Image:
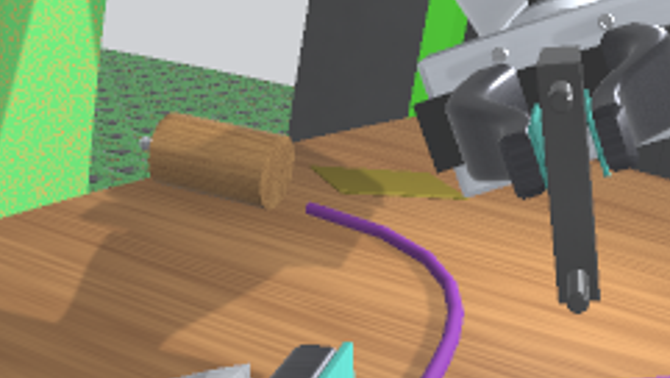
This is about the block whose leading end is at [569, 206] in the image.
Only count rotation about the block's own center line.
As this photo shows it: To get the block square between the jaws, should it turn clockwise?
no
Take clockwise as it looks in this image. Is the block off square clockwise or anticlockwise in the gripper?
clockwise
